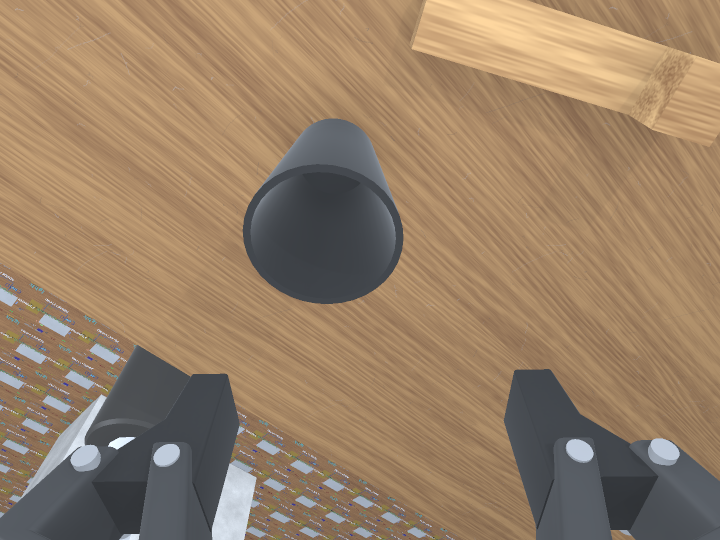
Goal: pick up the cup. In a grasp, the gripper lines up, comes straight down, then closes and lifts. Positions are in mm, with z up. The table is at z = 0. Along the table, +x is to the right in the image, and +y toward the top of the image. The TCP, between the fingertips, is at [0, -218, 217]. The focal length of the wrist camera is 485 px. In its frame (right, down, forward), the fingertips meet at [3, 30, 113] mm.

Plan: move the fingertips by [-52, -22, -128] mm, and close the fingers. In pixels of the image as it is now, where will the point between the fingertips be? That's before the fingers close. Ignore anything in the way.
[257, 223]

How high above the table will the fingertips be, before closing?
89 mm

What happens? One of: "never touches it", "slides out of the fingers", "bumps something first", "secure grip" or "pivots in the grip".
secure grip
